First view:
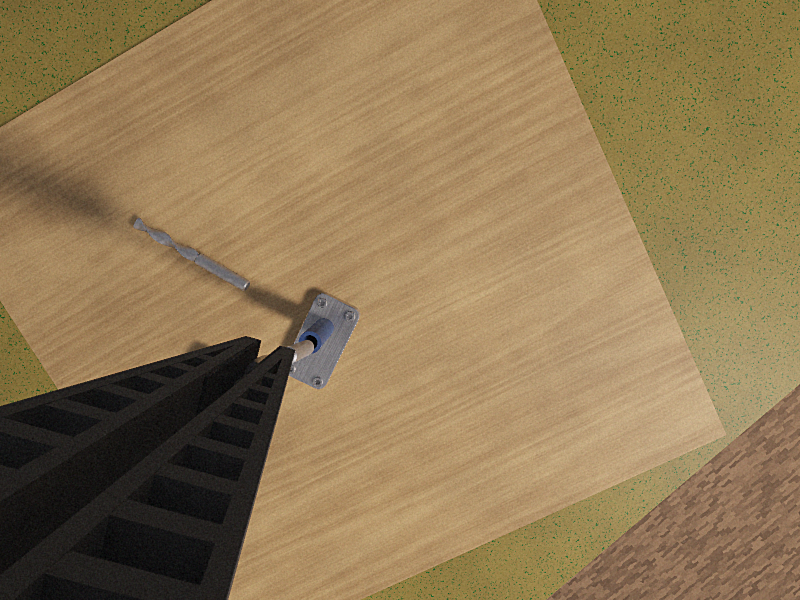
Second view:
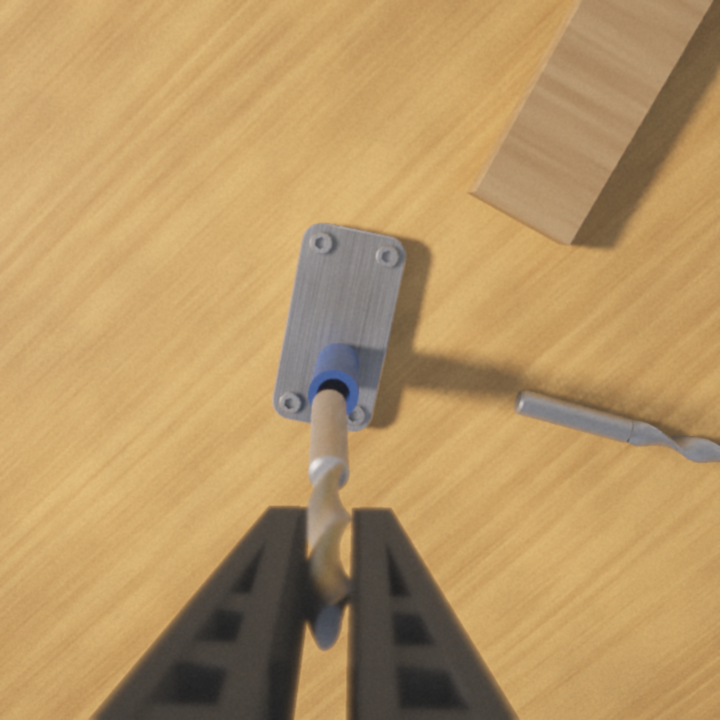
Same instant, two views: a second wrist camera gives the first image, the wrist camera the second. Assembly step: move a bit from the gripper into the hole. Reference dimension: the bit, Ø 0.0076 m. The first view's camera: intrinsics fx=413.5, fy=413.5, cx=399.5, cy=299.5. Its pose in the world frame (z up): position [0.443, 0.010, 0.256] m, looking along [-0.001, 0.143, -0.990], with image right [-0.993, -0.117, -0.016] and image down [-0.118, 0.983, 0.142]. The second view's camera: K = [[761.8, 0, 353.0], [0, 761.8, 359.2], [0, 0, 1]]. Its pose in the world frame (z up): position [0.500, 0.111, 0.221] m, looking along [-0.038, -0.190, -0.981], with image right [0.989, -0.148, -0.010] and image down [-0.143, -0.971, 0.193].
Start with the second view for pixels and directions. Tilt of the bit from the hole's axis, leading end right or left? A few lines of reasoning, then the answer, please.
Leading end at (329, 404)
50 mm back along its center line: (328, 522)
If it were straight, that would be at (316, 481)
The difference has a component of 12.0 px right
At about 6.12 px/mm, that's 12.0 / 6.12 = 2.0 mm
Its back end leans asin(2.0 / 50) = 2° that way, so its leading end points left
Answer: left
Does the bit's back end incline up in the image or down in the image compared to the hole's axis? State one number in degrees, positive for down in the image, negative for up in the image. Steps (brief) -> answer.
Leading end at (329, 404)
50 mm back along its center line: (328, 522)
If it were straight, that would be at (316, 481)
The difference has a component of 41.9 px down in the image
At about 5.78 px/mm, that's 41.9 / 5.78 = 7.2 mm
Its back end leans asin(7.2 / 50) = 8° that way, so its leading end points up in the image
Answer: 8
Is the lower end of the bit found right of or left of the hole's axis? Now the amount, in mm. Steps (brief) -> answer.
Leading end at (329, 404), hole at (333, 394)
Gap along the axis ≈ 9.1 mm
Pushed straight in, it lands at (330, 394)
Its miss has a component of 2.7 px left
Scale that way ≈ 4.19 px/mm
Offset = 2.7 / 4.19 = 0.6 mm
Answer: 0.6 mm left
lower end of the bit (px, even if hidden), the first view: (307, 347)
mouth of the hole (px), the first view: (310, 342)
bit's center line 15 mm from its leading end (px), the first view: (299, 350)
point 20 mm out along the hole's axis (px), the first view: (300, 352)
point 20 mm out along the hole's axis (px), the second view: (329, 417)
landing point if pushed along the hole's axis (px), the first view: (311, 342)
